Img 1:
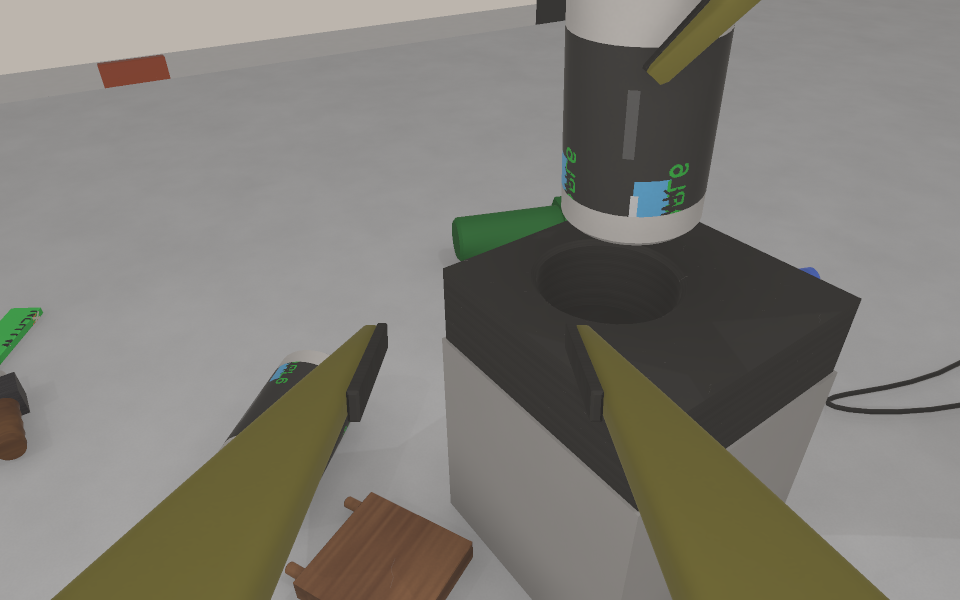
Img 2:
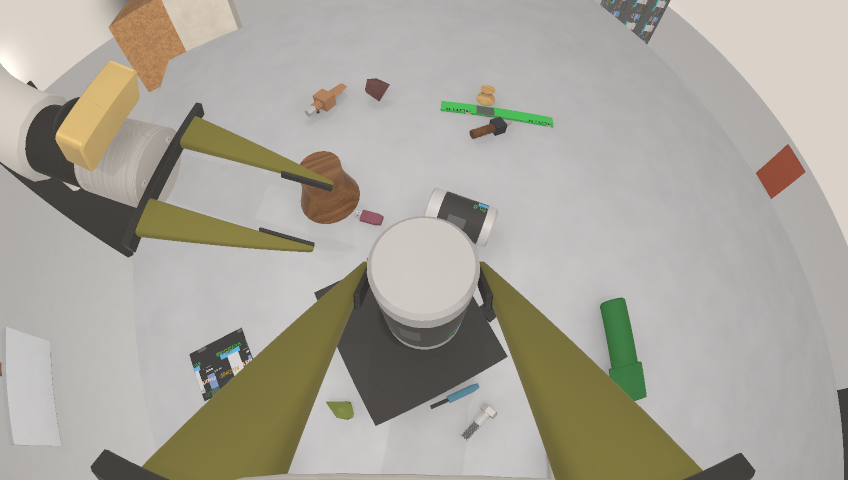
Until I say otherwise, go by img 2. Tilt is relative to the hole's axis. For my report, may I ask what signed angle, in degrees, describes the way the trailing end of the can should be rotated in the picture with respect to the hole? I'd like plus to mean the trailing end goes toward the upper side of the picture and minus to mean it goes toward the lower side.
-3°

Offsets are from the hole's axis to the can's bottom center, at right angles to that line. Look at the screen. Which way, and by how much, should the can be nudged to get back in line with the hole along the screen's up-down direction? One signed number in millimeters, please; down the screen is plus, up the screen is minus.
-6 mm

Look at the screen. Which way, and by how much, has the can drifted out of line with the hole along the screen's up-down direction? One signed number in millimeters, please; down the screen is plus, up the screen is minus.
+6 mm

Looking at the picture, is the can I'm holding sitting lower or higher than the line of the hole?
lower

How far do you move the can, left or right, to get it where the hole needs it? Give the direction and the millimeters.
4 mm left

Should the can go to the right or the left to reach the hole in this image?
The left

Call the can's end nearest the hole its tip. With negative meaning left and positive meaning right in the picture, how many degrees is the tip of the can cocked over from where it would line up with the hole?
2°
